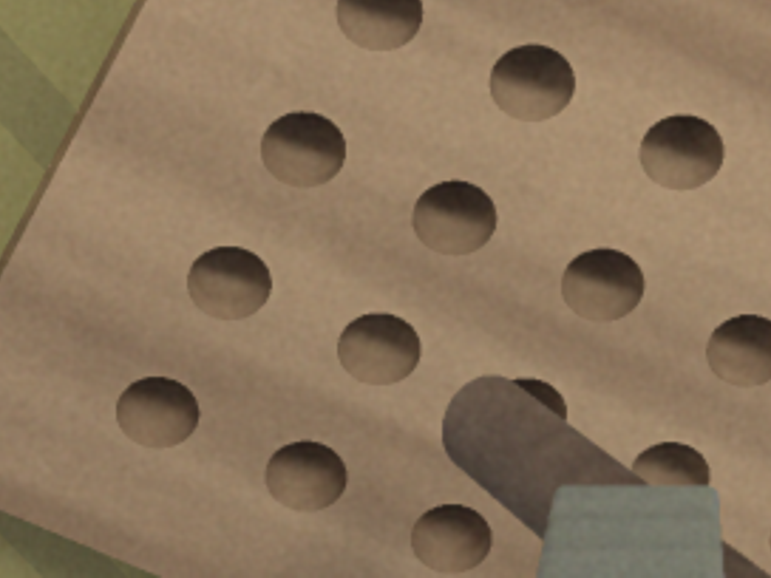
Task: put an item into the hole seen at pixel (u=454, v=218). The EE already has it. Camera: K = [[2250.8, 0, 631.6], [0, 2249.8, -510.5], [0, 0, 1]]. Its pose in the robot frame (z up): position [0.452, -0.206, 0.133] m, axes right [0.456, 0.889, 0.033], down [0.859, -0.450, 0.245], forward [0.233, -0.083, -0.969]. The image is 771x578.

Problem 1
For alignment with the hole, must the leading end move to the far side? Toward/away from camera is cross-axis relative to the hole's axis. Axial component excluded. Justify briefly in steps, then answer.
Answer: Leading end at (480, 419), hole at (454, 218)
Gap along the axis ≈ 25.3 mm
Pushed straight in, it lands at (493, 151)
Its miss has a component of 68.7 px to the near side
Scale that way ≈ 14.61 px/mm
Offset = 68.7 / 14.61 = 4.7 mm
Answer: yes

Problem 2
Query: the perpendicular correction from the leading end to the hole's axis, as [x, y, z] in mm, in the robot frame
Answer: [2.9, -4.3, 0.0]

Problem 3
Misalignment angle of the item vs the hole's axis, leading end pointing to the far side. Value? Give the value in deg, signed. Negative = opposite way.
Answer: 18

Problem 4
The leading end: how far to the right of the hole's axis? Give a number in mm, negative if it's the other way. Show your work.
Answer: Leading end at (480, 419), hole at (454, 218)
Gap along the axis ≈ 25.3 mm
Pushed straight in, it lands at (493, 151)
Its miss has a component of 34.6 px right
Scale that way ≈ 16.36 px/mm
Offset = 34.6 / 16.36 = 2.1 mm
Answer: 2.1

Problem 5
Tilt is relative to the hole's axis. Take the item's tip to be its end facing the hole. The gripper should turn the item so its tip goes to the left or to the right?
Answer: So the tip goes to the right.

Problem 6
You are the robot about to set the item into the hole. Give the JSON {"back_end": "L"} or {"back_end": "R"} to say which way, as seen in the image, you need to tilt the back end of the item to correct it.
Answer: {"back_end": "L"}

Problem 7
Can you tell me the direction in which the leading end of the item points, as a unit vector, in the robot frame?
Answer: [0.02, -0.50, -0.86]

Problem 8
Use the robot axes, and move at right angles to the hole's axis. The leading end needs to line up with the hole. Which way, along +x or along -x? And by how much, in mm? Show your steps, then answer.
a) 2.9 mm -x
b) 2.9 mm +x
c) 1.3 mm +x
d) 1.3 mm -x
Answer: Move right ≈ -2.1 mm, along [0.52, 0.85, 0.00]
Move to the far side ≈ 4.7 mm, along [0.85, -0.52, 0.00]
x: -2.1 × 0.52 + 4.7 × 0.85 = 2.9 mm
Answer: b
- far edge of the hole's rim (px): (452, 255)
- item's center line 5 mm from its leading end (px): (522, 453)
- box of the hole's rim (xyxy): [412, 180, 496, 255]
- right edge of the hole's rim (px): (496, 220)
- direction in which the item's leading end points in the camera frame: [-0.47, 0.03, 0.88]
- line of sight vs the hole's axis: 32°
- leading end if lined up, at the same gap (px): (433, 498)
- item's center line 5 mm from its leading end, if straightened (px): (476, 486)
